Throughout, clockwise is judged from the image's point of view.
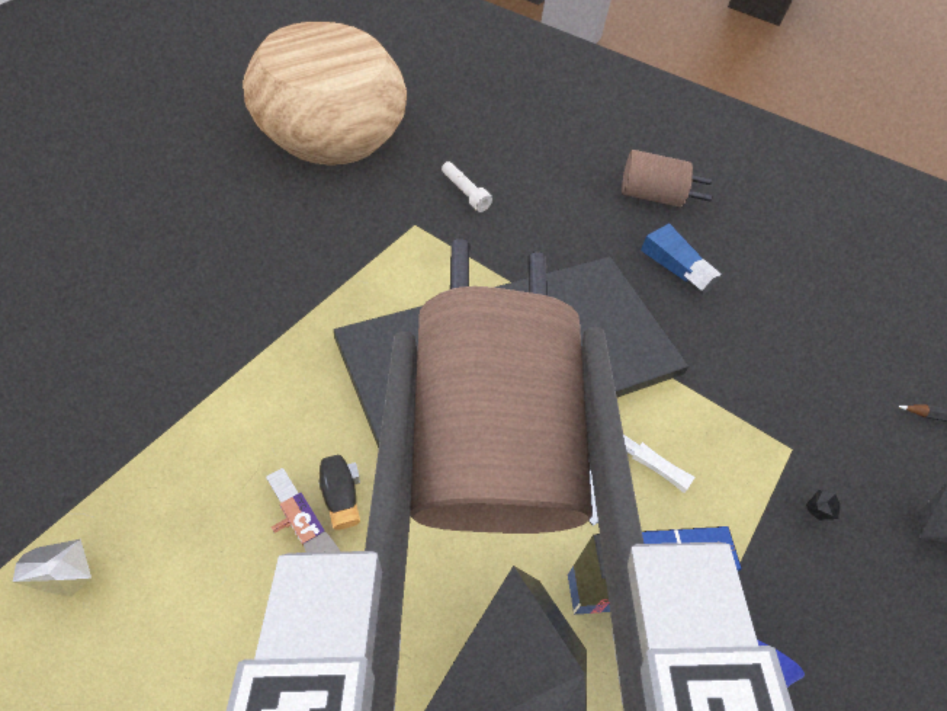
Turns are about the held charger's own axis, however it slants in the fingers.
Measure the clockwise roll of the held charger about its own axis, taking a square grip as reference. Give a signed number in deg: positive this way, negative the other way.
17
